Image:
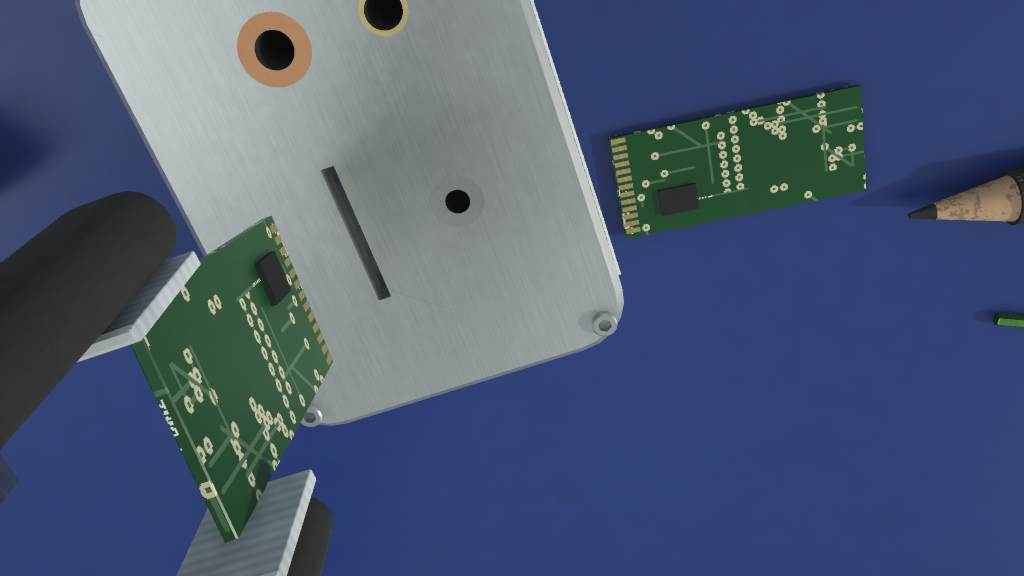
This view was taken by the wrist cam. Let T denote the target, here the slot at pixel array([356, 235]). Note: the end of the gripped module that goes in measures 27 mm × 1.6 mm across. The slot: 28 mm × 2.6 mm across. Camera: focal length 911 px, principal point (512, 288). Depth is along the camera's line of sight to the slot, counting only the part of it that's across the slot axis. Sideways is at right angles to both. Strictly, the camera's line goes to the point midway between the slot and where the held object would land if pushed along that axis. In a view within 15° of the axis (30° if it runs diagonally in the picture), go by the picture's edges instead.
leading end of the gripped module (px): (298, 291)
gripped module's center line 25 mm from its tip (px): (263, 332)
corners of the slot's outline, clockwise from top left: (320, 170), (333, 165), (391, 296), (378, 300)
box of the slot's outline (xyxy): [320, 165, 391, 300]
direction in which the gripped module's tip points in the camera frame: [-0.03, -0.23, 0.97]
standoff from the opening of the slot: 21.2 mm
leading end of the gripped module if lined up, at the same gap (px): (339, 280)
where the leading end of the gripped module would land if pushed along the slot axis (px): (320, 245)
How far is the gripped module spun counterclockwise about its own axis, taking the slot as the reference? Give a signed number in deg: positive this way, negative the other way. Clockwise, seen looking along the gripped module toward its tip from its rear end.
+0.4
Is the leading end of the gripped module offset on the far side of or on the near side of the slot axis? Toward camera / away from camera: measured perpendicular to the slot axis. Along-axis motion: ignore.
far side
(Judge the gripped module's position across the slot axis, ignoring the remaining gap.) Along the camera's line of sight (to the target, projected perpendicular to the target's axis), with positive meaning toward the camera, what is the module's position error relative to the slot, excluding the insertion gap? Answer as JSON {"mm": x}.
{"mm": -4.8}
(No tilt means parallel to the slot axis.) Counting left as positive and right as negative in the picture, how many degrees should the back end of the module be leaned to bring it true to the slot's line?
-4.2°
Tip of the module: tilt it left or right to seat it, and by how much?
Left by 4.2°
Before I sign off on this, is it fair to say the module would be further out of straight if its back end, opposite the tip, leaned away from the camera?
No
